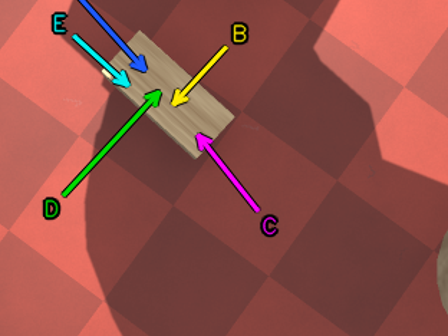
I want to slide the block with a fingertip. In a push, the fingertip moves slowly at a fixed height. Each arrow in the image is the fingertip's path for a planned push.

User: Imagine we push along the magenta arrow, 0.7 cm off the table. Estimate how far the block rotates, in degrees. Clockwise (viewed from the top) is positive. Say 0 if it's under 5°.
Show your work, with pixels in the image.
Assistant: The push goes from (257, 209) to (198, 136).
In the image, it goes mostly up.
The center of mass is at (167, 95).
The push's line passes through the center of mass.
Pushing up, through the center of mass, slides it with almost no turn.
Answer: 0
